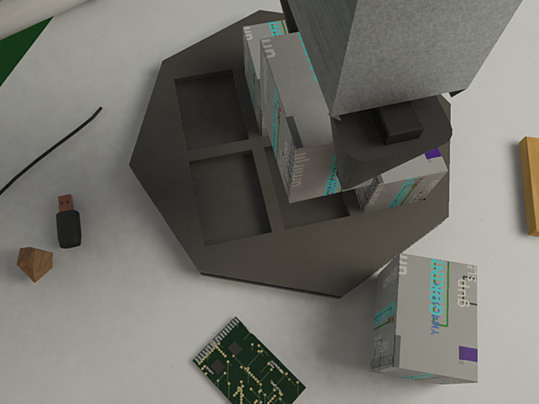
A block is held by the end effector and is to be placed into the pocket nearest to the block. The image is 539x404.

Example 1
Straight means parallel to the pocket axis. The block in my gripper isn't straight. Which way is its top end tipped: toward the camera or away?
Away from the camera.

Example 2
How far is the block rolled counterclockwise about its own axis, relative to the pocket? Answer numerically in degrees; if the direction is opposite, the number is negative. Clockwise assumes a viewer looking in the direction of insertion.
+1

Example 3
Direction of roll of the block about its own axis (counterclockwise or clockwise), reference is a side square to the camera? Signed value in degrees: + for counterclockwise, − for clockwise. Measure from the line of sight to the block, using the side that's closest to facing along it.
+26

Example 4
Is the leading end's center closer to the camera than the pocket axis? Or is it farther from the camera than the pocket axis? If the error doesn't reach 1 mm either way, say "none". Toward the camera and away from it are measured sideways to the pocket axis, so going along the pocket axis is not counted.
Closer

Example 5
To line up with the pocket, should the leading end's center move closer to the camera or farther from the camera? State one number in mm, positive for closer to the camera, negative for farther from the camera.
-12

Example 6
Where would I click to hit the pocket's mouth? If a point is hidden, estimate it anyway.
(305, 180)

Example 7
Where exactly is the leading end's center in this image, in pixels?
(313, 144)

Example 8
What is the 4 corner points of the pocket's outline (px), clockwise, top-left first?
(263, 147), (324, 135), (350, 215), (284, 229)

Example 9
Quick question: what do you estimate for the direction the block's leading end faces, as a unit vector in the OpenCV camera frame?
[-0.01, 0.42, 0.91]

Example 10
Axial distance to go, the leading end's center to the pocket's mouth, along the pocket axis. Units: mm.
67 mm

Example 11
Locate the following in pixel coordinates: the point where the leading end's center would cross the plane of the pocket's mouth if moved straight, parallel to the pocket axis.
(301, 196)

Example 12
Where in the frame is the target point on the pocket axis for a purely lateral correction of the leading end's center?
(317, 125)

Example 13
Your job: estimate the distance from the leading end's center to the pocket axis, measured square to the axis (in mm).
12 mm

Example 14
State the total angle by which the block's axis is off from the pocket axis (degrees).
2 degrees
